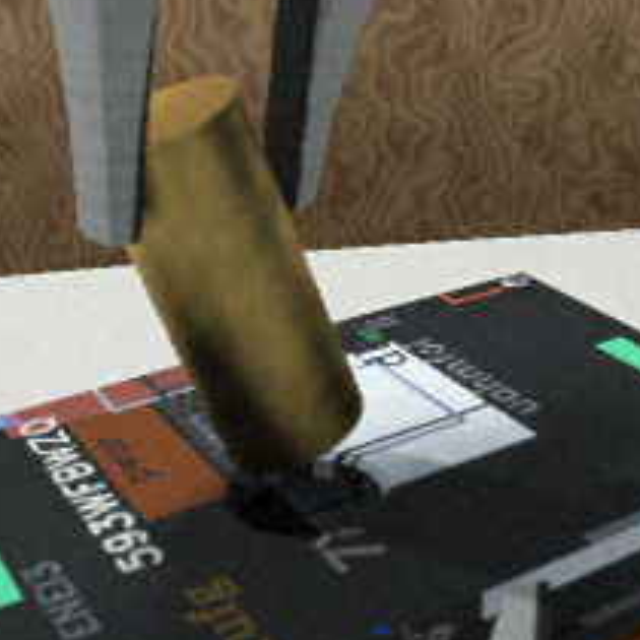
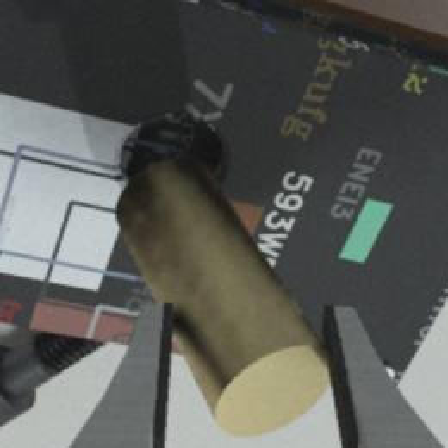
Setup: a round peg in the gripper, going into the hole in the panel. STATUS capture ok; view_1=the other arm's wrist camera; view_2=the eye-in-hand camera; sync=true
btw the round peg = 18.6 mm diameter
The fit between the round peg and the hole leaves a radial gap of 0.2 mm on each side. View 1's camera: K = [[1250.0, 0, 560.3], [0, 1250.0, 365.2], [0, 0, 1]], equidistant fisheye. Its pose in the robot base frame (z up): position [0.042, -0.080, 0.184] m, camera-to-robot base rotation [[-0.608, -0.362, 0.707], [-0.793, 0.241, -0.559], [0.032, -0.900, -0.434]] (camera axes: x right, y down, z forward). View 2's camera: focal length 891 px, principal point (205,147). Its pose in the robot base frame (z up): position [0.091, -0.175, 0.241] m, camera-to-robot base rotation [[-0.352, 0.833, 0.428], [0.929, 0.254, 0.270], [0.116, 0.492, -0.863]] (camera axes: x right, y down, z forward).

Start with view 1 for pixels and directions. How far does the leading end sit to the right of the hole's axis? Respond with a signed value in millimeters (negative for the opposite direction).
-1.0
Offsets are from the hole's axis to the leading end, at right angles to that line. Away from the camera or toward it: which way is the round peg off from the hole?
away
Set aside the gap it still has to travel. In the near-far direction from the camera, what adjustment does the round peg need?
Move it nearer the camera.
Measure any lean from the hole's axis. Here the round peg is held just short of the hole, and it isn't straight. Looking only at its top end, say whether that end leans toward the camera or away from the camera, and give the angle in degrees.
Toward the camera, 6.0°
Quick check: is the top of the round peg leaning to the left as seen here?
Yes.
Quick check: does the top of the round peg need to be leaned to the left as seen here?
No.
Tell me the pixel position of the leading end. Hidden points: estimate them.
(294,423)
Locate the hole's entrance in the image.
(307,490)
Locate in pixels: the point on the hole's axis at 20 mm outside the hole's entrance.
(296,346)
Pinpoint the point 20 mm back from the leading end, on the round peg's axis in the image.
(234,292)
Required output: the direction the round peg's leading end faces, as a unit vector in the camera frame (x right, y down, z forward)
[0.24, 0.79, 0.56]
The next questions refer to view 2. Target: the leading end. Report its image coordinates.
(165,201)
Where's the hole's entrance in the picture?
(172,162)
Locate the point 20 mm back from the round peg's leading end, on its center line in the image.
(210,279)
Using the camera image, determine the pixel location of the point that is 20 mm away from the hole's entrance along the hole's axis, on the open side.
(182,225)
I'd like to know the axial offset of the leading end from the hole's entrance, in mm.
7.7
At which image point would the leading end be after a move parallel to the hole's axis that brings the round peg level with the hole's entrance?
(162,178)
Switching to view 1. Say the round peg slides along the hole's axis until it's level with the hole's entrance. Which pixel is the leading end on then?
(298,476)
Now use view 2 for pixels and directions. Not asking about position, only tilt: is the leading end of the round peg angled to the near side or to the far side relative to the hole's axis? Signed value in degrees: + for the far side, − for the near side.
-10.3
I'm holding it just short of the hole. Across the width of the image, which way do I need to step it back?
To the right.
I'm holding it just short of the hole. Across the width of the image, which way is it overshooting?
To the left.
